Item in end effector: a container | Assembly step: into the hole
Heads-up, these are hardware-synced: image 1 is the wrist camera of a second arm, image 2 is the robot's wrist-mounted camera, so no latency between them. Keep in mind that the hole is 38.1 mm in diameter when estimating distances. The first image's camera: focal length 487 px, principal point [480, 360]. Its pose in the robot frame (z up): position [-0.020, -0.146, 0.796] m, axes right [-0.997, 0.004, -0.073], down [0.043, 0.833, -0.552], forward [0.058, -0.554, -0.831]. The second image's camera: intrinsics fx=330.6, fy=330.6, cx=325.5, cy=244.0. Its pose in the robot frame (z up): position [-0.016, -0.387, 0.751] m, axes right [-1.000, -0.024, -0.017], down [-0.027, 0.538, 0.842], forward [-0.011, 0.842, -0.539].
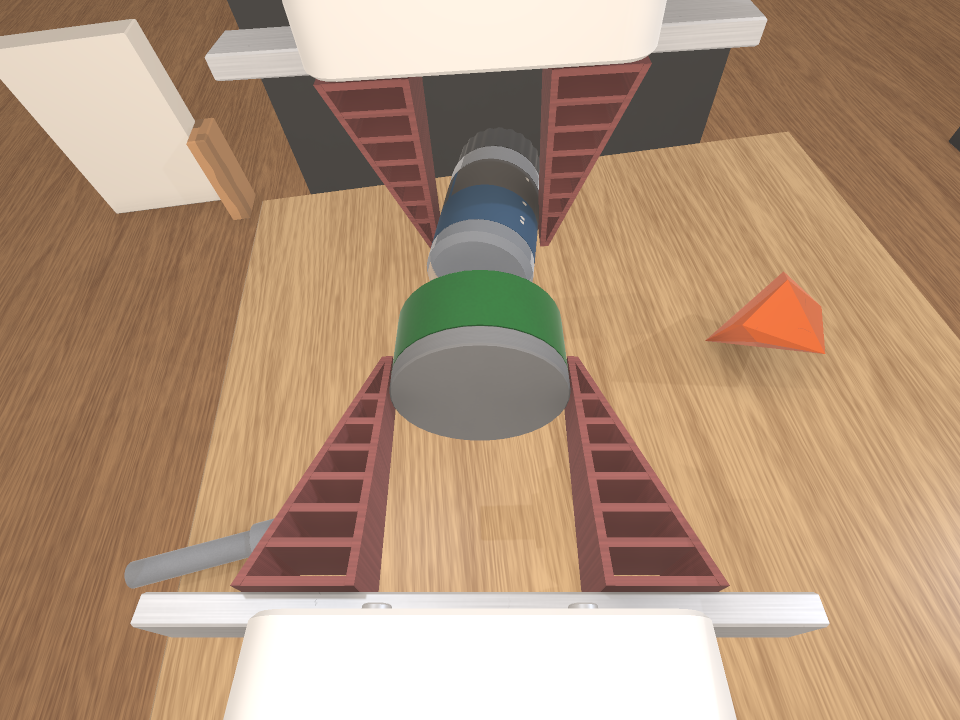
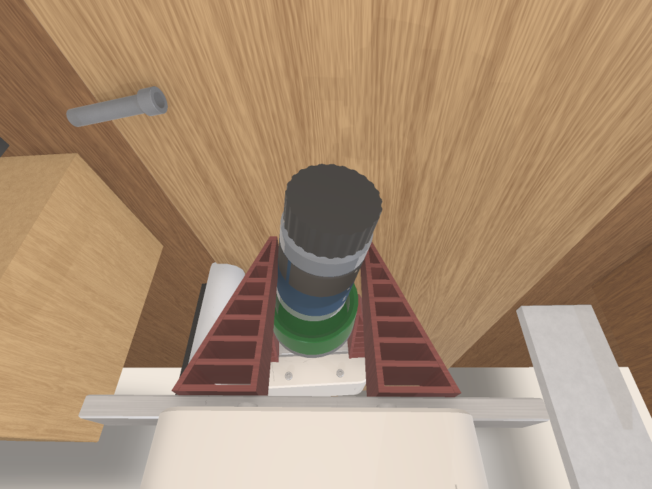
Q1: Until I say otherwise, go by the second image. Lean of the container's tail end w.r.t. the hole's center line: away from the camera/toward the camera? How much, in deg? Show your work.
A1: If it were straight, the container would be seen about 28° from end-on
It's seen about 29° from end-on
Its tail end leans 29 - 28 = 1° away from the camera, so its leading end points toward the camera
Answer: Away, 1 degree
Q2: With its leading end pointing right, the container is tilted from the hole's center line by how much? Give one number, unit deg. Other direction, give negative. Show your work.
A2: Leading end at [311, 289]
50 mm back along its center line: [329, 218]
If it were straight, that would be at [310, 220]
The difference has a component of 19.2 px right
At about 2.96 px/mm, that's 19.2 / 2.96 = 6.5 mm
Its tail end leans asin(6.5 / 50) = 7° that way, so its leading end points left
Answer: -7
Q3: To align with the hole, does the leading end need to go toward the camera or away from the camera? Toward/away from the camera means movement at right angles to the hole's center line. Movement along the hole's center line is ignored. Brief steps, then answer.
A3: The second image: leading end at [311, 289], hole at [312, 297]
The first image: leading end at [478, 279], hole at [479, 328]
Let g be the gap along the axis, d the offset away from the second image's camera, and s the offset to the right in the second image
s ≈ -0.3 mm
In the second image it looks 3.5 mm out along the axis: 0.44 g + 0.9 d = 3.5
In the first image it looks 14.8 mm out along the axis: 0.76 g - 0.64 d + 0.01 s = 14.8
Solving: g = 16.1 mm, d = -4.0 mm
Answer: Away
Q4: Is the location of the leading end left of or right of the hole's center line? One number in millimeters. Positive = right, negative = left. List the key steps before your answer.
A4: Leading end at [311, 289], hole at [312, 297]
Gap along the axis ≈ 16.0 mm
Pushed straight in, it lands at [312, 304]
Its miss has a component of 0.7 px left
Scale that way ≈ 1.99 px/mm
Offset = 0.7 / 1.99 = 0.4 mm
Answer: -0.4
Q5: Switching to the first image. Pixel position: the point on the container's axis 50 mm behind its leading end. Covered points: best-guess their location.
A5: [496, 184]
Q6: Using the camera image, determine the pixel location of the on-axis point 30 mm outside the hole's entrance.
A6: [479, 258]
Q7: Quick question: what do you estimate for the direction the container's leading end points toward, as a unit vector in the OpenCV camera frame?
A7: [-0.13, 0.79, -0.60]
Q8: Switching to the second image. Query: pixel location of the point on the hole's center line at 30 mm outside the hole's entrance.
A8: [312, 266]
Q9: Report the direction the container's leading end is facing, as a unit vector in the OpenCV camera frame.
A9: [-0.15, 0.59, 0.79]
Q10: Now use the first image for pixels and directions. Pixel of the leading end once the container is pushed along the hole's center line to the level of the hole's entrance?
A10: [478, 319]
